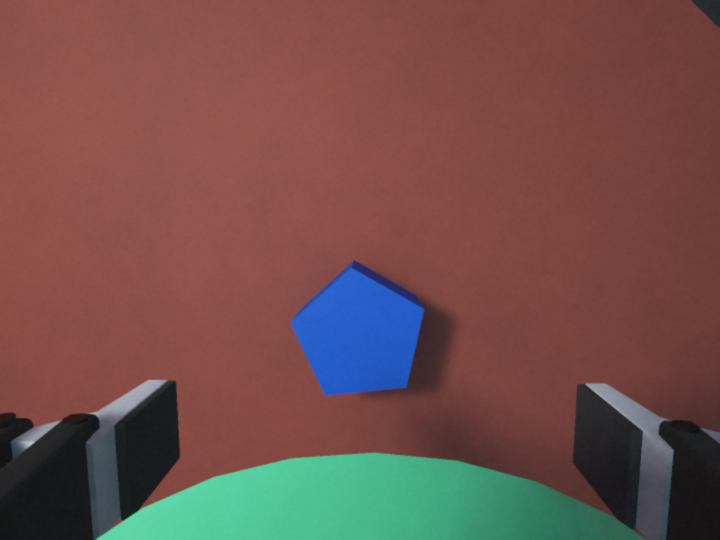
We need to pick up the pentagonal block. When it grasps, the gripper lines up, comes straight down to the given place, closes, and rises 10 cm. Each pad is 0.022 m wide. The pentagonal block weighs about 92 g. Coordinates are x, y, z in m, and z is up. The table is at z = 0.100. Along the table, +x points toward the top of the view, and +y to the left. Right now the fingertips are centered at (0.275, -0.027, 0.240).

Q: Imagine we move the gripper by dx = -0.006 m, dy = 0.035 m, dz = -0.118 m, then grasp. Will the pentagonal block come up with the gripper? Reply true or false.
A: false
